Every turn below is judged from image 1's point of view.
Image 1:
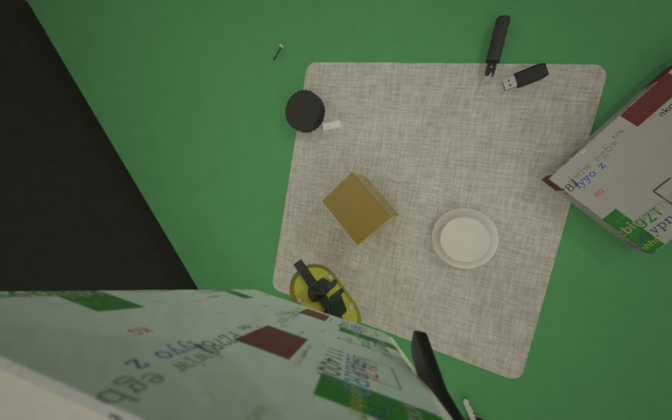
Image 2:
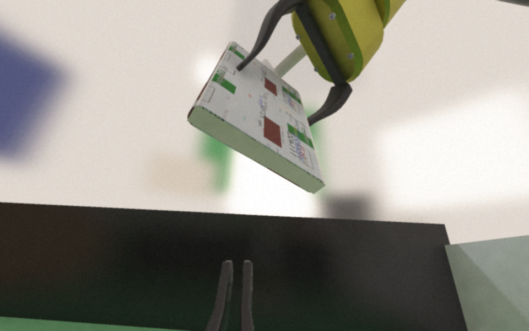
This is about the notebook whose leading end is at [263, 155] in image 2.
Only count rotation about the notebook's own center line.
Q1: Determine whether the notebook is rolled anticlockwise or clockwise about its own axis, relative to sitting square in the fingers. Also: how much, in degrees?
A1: 17 deg clockwise

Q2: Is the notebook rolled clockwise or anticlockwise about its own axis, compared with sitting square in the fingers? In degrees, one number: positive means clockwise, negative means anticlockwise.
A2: 17
